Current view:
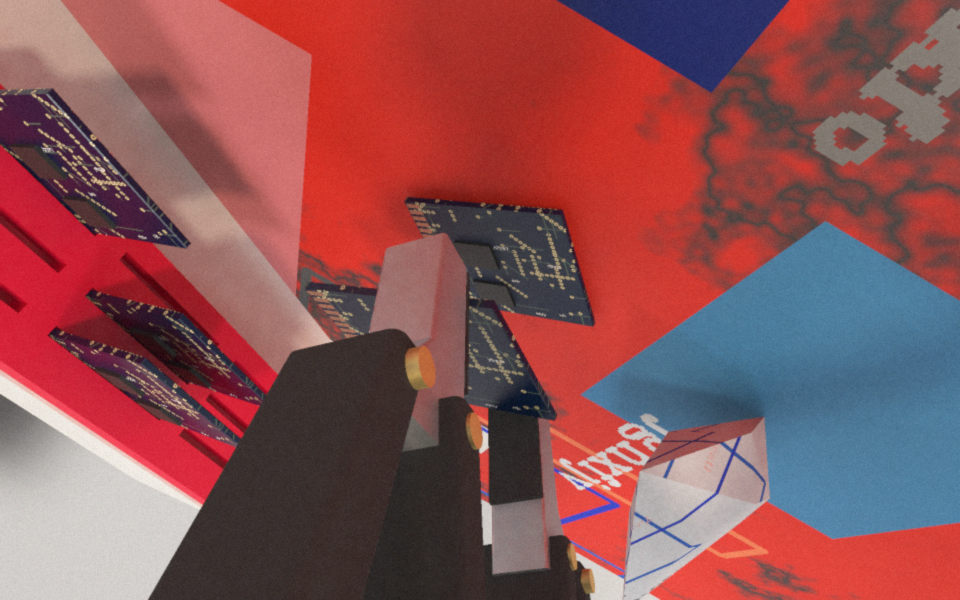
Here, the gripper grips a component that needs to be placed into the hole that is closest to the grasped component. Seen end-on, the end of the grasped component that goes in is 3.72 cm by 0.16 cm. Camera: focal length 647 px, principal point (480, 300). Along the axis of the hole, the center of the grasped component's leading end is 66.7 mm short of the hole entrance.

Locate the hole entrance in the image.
(173, 305)
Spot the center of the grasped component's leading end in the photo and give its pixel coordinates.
(354, 340)
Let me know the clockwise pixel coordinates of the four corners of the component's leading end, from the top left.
(307, 281), (395, 383), (392, 389), (302, 288)
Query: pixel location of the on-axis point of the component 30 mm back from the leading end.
(481, 360)
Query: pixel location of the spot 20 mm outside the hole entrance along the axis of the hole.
(223, 317)
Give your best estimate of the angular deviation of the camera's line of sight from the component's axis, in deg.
50.2°
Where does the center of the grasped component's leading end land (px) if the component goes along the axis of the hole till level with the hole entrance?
(155, 294)
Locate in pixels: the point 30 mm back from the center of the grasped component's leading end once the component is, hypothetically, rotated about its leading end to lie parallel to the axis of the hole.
(479, 370)
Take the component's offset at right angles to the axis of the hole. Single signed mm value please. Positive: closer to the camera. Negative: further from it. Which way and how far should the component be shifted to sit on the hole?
-5.8
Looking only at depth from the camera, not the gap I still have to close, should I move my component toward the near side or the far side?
Toward the far side.
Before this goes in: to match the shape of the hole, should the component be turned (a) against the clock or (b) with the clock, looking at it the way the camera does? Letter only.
b
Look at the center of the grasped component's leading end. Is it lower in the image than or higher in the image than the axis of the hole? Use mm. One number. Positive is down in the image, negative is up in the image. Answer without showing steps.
-1.6
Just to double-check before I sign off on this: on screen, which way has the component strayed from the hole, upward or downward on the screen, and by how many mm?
Upward, 1.6 mm
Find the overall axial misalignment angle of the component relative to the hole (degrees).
3.4°
